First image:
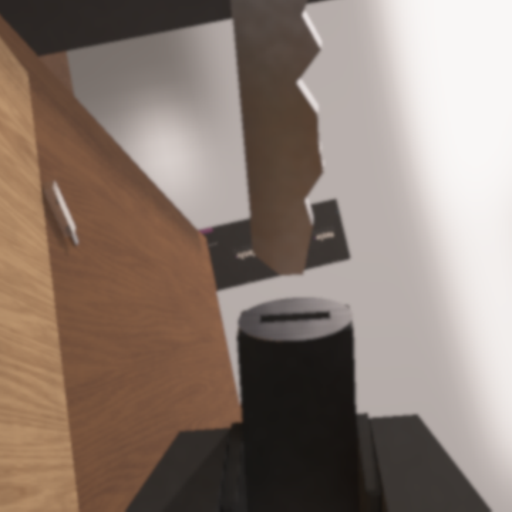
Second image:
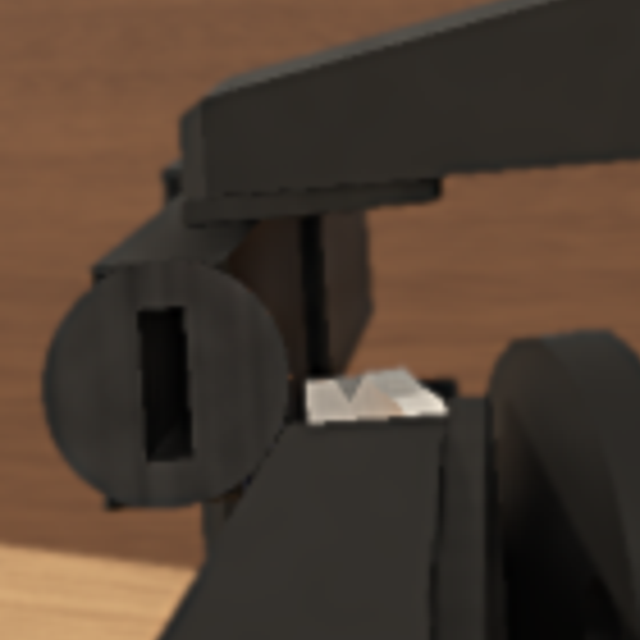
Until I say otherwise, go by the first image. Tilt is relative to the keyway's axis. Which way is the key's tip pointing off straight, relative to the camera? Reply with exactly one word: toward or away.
away
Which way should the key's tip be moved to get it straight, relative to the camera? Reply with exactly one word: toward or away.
toward
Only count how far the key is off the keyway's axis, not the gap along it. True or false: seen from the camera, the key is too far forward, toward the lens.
True
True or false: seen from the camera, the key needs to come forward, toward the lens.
False
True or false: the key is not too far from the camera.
True
